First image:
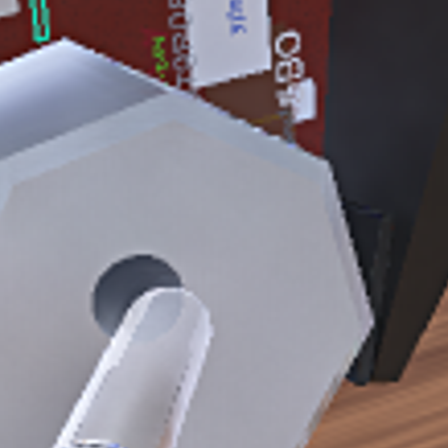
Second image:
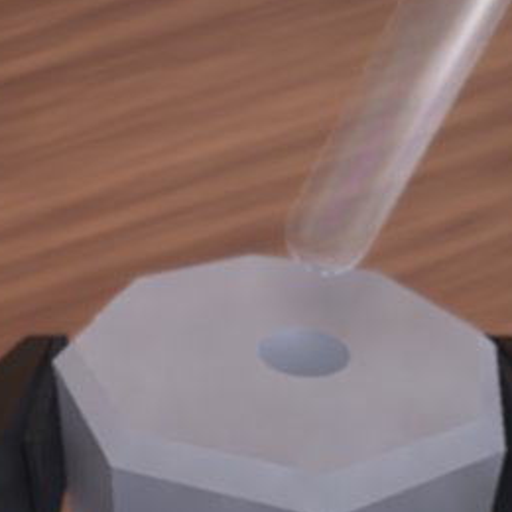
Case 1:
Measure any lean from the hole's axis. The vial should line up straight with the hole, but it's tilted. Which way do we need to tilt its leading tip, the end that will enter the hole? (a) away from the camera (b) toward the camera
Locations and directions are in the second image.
a
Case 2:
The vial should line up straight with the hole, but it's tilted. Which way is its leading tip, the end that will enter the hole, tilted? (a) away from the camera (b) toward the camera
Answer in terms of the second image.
b
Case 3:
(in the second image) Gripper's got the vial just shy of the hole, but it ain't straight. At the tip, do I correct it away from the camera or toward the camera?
Away
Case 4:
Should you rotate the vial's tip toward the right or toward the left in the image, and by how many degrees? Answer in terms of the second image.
Toward the right, 23°
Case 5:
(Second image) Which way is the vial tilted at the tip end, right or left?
Left
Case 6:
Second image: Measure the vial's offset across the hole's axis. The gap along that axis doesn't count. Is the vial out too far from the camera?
No
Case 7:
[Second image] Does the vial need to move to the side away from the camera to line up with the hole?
Yes
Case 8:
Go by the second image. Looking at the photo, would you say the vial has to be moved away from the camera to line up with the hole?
Yes
